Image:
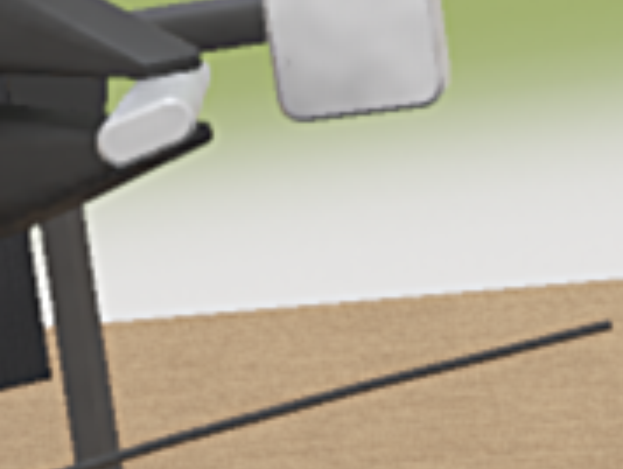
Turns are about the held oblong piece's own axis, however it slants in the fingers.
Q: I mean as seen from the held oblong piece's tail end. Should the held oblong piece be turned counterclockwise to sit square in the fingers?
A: yes
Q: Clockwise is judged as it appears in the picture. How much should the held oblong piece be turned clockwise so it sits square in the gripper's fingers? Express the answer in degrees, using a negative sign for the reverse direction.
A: +14
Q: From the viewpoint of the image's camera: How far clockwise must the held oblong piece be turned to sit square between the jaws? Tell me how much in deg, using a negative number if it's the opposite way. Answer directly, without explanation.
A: +14
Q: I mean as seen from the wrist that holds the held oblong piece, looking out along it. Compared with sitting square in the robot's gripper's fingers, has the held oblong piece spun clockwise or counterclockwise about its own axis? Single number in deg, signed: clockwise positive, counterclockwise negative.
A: +14
